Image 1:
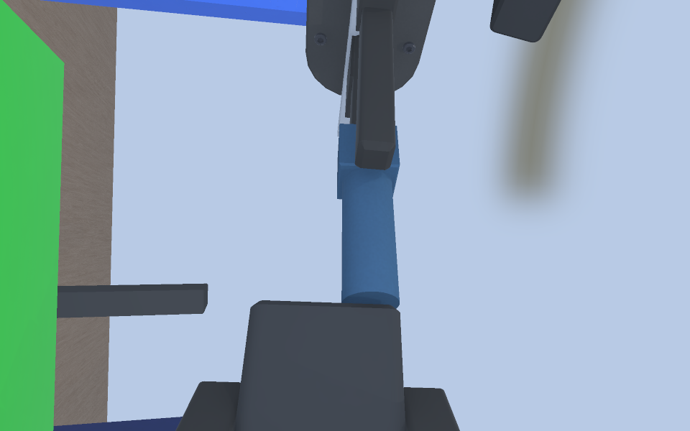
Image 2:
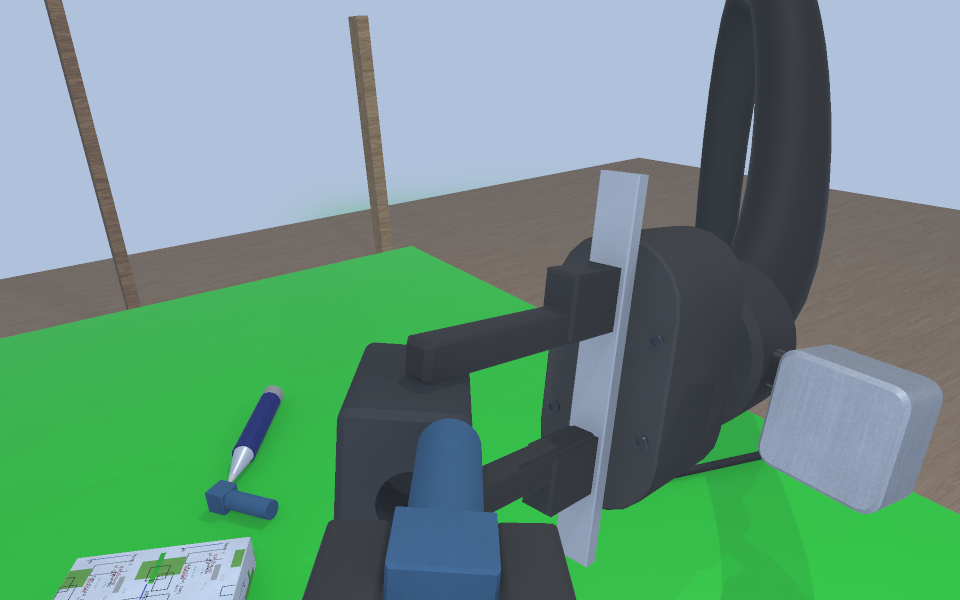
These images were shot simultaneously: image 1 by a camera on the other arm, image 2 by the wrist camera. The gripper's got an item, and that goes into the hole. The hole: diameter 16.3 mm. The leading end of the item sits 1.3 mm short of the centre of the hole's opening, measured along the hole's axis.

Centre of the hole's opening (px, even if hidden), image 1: (307, 318)
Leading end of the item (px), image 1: (370, 304)
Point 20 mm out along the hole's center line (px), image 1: (311, 246)
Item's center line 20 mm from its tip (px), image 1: (368, 231)
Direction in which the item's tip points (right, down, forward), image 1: [0.00, 0.83, -0.56]
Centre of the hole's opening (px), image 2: (412, 505)
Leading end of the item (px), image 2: (449, 448)
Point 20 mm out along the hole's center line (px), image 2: (406, 562)
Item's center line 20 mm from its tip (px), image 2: (446, 499)
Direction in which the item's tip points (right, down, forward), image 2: [-0.01, -0.26, 0.97]
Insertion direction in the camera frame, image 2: [-0.03, -0.25, 0.97]
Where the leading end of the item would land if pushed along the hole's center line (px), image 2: (449, 445)
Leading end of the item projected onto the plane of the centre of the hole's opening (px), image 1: (370, 309)
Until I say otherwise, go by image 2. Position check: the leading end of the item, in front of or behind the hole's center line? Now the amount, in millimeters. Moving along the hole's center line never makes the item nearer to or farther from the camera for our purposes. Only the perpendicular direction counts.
14.8 mm in front
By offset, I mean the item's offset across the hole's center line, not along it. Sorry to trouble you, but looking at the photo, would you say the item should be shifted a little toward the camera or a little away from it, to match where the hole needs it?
away
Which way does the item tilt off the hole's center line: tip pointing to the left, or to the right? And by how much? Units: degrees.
1° right
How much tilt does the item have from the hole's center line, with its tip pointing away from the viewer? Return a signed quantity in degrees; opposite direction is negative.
-1
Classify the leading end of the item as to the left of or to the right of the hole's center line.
Right
